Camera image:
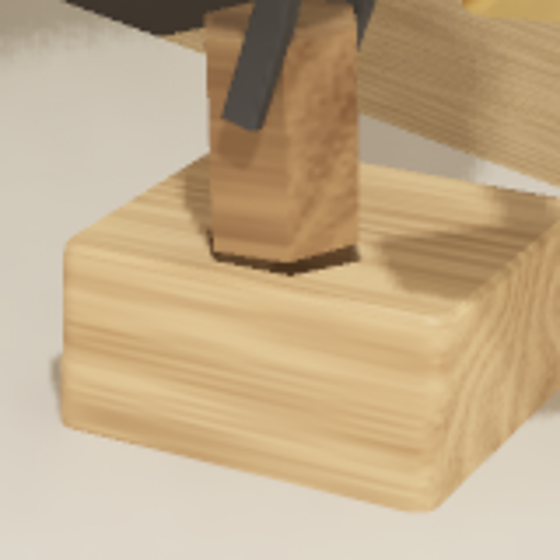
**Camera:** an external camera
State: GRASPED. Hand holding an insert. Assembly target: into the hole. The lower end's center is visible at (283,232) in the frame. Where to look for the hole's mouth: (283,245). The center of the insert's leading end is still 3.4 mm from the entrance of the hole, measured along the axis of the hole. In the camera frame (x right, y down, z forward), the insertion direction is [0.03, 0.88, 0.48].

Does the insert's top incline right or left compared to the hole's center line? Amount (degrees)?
Left, 4°
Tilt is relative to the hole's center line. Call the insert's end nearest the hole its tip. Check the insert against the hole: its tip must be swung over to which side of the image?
Left
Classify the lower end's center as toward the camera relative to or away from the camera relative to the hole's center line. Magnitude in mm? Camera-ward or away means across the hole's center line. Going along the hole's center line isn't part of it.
Can't tell exactly from this view: probably between 6 mm toward and 5 mm away. I'd look again from closer, or from another side.
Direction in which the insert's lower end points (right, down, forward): [0.11, 0.87, 0.47]
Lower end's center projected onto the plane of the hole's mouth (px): (283,245)
